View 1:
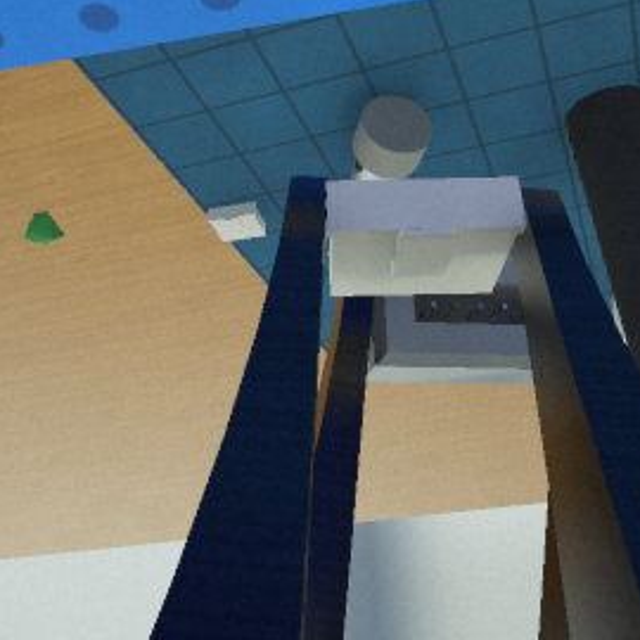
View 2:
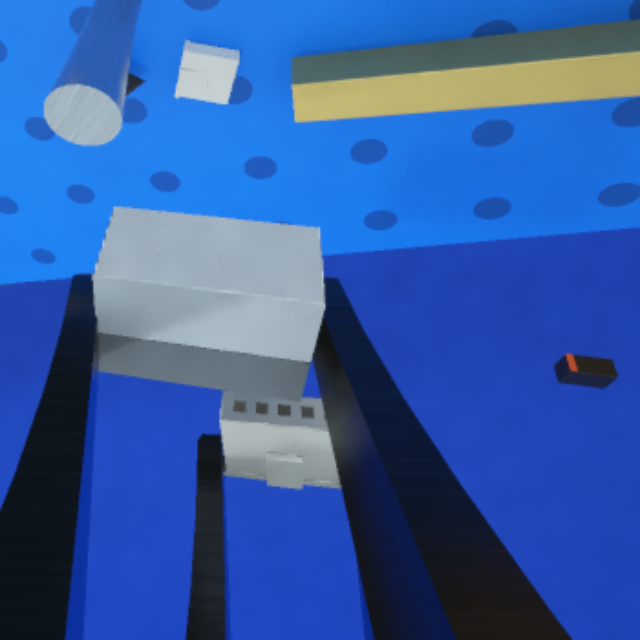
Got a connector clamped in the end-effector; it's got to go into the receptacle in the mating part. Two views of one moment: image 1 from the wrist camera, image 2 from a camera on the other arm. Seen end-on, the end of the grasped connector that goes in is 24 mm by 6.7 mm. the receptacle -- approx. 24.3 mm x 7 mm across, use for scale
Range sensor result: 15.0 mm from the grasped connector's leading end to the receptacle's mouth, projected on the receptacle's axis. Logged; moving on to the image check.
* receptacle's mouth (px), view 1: (483, 303)
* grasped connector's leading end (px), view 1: (408, 274)
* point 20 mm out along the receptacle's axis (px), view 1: (525, 265)
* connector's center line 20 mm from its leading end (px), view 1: (421, 214)
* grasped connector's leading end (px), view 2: (284, 410)
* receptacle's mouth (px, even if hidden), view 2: (201, 346)
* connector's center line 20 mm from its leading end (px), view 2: (284, 458)
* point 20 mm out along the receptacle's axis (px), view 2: (195, 410)
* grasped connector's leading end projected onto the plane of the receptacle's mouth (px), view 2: (296, 361)
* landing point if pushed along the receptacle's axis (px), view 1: (387, 301)

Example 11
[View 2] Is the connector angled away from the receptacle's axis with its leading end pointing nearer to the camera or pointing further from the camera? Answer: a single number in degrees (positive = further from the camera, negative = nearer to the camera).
-5.8

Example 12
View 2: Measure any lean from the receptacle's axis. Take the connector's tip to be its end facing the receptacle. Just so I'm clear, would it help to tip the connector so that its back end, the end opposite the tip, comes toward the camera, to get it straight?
Yes

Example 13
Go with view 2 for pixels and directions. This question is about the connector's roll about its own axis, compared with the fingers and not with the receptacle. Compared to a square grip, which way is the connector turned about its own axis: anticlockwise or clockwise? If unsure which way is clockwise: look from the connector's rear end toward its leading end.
anticlockwise

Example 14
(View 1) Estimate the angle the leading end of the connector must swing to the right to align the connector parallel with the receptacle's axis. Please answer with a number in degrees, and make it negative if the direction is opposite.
-7.7
